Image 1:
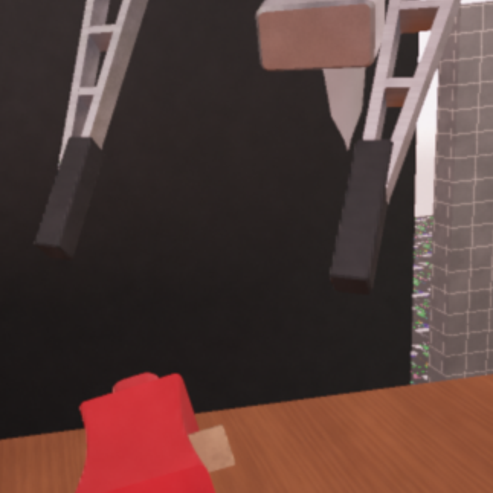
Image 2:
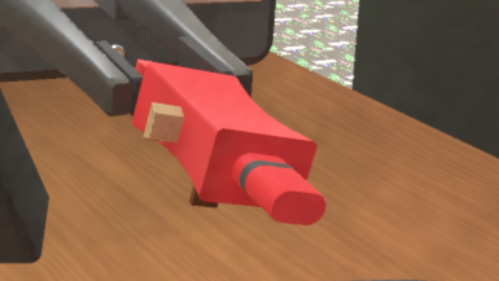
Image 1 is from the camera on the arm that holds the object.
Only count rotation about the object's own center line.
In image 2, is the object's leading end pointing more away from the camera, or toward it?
Toward
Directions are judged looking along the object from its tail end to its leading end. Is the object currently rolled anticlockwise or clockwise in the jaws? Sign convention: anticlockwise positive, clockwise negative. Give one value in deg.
13
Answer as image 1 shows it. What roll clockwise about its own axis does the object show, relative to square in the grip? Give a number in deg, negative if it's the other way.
-13
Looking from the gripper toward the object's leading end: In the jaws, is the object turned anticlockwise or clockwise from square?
Anticlockwise
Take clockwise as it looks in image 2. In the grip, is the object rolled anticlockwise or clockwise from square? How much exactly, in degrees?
13 deg clockwise
